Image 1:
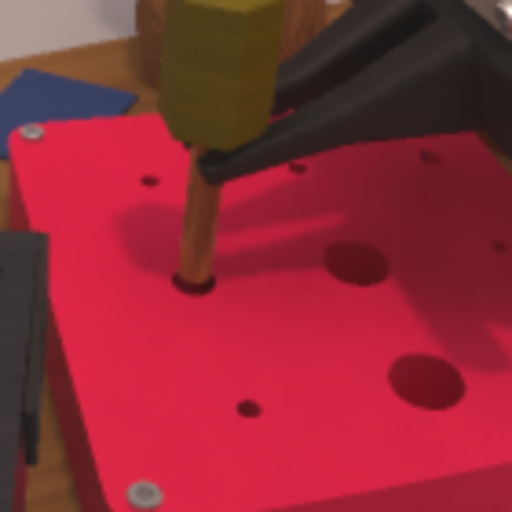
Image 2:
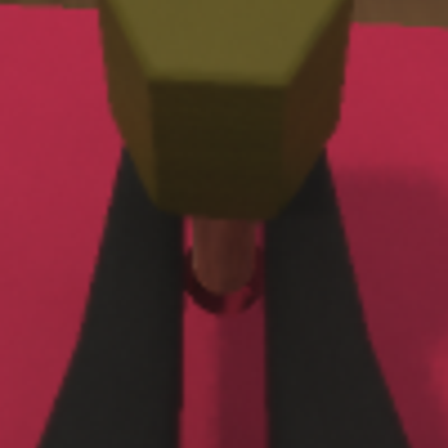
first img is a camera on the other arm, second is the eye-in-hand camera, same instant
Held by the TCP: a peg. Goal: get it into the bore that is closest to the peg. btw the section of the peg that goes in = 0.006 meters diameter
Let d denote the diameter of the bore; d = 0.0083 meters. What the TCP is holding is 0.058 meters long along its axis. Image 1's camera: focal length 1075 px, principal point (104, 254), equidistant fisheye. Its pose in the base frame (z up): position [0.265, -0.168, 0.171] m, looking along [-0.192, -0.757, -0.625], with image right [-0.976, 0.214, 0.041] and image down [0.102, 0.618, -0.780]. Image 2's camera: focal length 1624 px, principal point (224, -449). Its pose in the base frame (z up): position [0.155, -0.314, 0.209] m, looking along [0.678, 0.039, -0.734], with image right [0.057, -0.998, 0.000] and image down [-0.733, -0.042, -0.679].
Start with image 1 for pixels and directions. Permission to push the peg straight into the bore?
Yes. It's lined up and straight, so guide it straight in.
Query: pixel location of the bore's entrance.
(193, 281)
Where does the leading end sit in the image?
(194, 272)
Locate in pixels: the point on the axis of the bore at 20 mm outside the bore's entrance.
(204, 193)
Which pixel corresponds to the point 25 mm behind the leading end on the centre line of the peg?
(207, 158)
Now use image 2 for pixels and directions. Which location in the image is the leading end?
(223, 261)
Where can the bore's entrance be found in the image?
(224, 271)
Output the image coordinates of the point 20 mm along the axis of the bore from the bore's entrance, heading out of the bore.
(224, 191)
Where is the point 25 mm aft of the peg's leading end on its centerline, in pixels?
(223, 156)
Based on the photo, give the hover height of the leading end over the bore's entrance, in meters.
0.0023
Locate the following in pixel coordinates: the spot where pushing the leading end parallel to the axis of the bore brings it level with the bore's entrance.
(223, 270)
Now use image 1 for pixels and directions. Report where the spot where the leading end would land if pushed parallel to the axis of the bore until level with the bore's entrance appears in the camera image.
(193, 281)
